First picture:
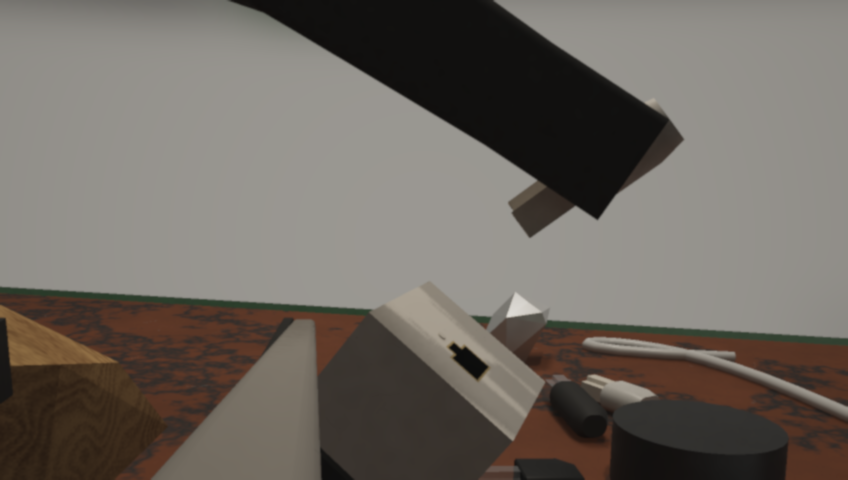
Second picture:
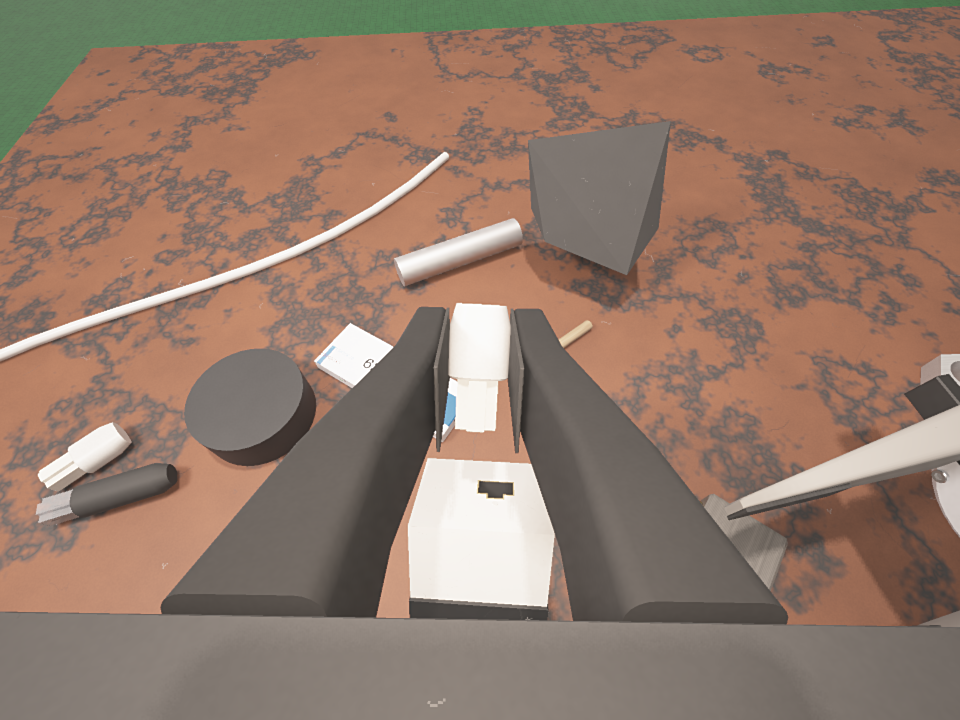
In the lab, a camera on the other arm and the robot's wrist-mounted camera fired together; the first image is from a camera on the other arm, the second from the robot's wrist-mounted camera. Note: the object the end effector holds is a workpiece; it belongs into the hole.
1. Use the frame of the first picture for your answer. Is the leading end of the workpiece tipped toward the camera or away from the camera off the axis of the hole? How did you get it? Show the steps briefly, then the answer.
If it were straight, the workpiece would be seen about 81° from end-on
It's seen about 79° from end-on
Its tail end leans 81 - 79 = 2° toward the camera, so its leading end points away from the camera
So: Away
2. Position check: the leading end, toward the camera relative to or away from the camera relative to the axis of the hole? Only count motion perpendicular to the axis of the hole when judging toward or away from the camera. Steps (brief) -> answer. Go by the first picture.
The first picture: leading end at [523, 222], hole at [470, 362]
The second picture: leading end at [475, 427], hole at [495, 487]
Let g be the gap along the axis, d the offset away from the first picture's camera, and s the offset to the right in the first picture
s ≈ -10.6 mm
In the first picture it looks 29.9 mm out along the axis: 0.95 g + 0.32 d + 0.01 s = 29.9
In the second picture it looks -6.9 mm across the axis (right is positive): -1.0 d - 0.05 s = -6.9
Solving: g = 29.1 mm, d = 7.4 mm
So: Away
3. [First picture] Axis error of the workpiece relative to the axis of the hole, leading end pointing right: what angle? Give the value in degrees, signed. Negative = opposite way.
-15
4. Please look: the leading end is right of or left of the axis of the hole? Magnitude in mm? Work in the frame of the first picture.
10.6 mm left
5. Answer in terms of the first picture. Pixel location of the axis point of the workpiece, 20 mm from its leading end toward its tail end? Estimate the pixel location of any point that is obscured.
[601, 166]
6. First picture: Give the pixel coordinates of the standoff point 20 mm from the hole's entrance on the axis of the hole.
[530, 292]
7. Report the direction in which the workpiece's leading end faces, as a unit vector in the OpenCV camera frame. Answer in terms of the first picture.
[-0.77, 0.57, 0.29]
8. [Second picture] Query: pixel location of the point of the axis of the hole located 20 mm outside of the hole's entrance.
[497, 436]
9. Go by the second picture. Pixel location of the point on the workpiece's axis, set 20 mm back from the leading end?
[478, 360]
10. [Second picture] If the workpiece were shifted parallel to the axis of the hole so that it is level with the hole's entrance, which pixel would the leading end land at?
[473, 507]
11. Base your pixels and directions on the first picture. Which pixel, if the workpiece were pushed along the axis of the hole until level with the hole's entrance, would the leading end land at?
[440, 322]
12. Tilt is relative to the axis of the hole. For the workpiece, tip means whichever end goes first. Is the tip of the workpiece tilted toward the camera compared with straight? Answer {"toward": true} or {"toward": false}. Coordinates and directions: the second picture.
{"toward": true}
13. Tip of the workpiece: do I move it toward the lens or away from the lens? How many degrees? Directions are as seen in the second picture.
Away from the lens, 15°
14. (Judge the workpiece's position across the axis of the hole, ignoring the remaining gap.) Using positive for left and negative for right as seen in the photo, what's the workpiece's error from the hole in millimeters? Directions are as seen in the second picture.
+7.2 mm
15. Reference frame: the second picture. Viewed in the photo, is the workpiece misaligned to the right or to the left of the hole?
Left
